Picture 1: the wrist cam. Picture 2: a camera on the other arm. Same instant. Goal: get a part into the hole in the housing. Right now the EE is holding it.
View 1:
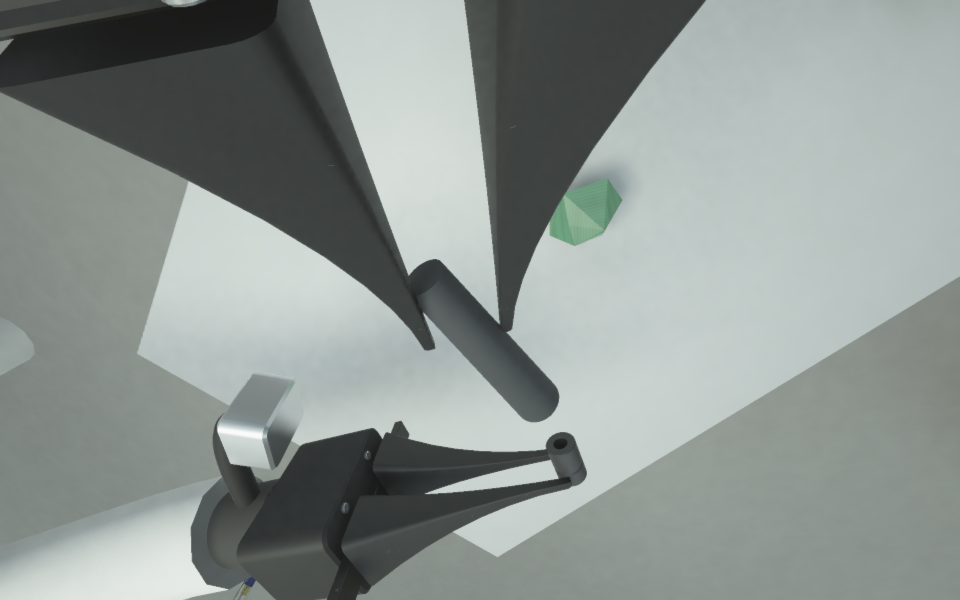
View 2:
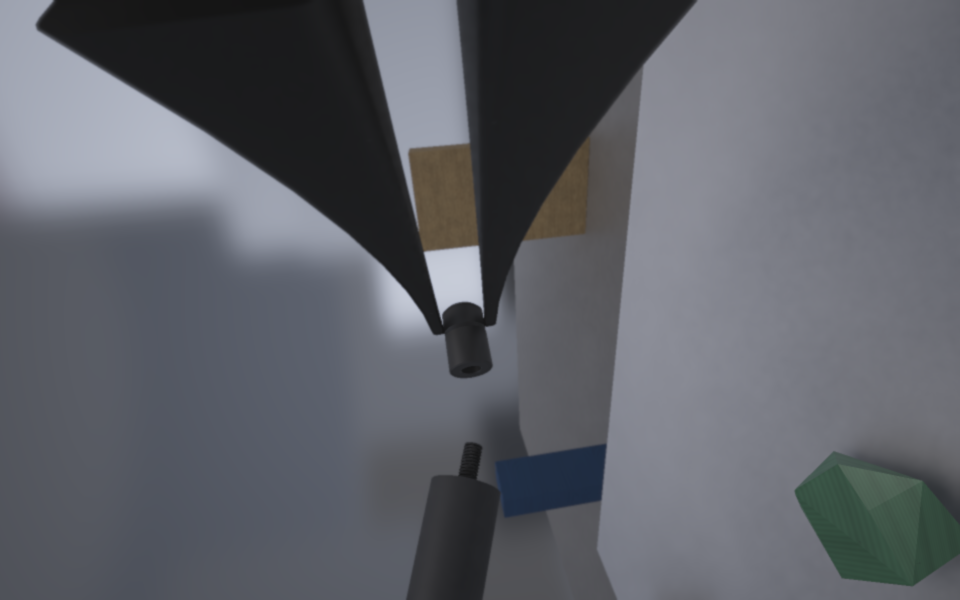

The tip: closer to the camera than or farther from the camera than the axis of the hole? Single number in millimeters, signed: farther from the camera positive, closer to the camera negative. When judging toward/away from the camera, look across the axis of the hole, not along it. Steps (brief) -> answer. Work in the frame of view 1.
View 1: tip at [547, 411], hole at [560, 443]
View 2: tip at [473, 445], hole at [471, 370]
Let g be the gap along the axis, d the offset away from view 1's camera, and s the offset to the right in view 1
s ≈ 0.1 mm
In view 1 it looks 14.5 mm out along the axis: 0.7 g + 0.72 d = 14.5
In view 2 it looks 22.7 mm out along the axis: 0.93 g - 0.07 d + 0.36 s = 22.7
Solving: g = 24.1 mm, d = -3.3 mm
Final answer: -3.3
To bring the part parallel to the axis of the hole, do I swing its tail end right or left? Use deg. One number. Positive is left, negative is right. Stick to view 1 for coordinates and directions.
-12
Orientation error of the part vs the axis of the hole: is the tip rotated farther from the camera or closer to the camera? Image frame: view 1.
farther
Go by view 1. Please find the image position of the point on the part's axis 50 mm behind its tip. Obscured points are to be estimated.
[496, 356]
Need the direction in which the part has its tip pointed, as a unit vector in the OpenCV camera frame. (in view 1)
[0.50, 0.60, 0.63]
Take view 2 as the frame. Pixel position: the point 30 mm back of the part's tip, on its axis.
[452, 558]
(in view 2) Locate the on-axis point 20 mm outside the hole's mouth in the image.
[481, 429]
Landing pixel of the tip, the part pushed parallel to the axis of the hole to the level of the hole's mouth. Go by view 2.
[462, 372]
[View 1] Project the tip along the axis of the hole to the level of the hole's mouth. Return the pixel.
[562, 447]
